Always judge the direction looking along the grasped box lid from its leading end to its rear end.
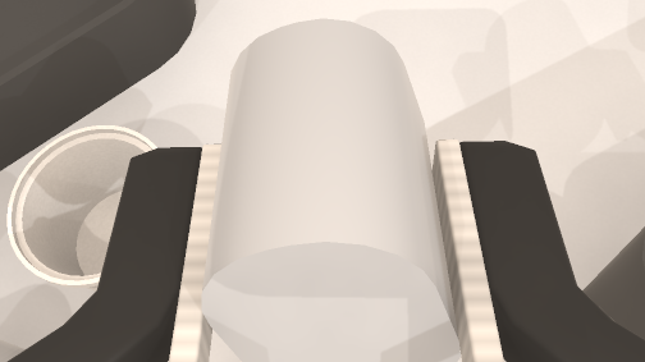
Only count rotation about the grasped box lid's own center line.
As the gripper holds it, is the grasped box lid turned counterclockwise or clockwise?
clockwise
